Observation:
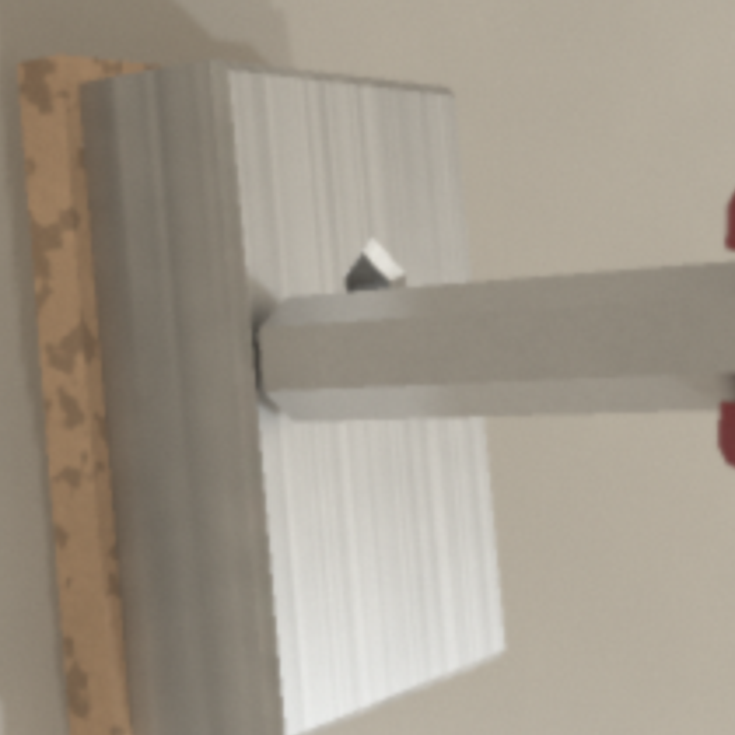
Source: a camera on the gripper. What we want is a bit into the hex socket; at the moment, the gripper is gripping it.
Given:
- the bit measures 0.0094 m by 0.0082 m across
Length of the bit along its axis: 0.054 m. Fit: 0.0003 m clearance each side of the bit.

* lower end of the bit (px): (283, 359)
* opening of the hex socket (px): (378, 312)
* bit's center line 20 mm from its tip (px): (549, 345)
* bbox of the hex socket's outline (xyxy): [351, 254, 405, 371]

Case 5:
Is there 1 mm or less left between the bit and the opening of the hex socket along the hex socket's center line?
yes
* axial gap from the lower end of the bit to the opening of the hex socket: 0.1 mm
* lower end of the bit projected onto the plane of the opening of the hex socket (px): (281, 359)

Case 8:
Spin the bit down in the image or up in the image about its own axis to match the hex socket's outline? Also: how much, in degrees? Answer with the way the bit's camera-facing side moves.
3° down

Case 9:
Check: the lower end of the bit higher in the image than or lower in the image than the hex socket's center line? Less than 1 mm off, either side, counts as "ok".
lower

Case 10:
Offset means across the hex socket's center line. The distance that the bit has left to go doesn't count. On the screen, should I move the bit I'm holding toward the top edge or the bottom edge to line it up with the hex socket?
top

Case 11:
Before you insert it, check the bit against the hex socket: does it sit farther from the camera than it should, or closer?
Closer

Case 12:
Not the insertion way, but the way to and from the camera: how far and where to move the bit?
16.4 mm farther from the camera
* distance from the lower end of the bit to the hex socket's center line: 16.8 mm
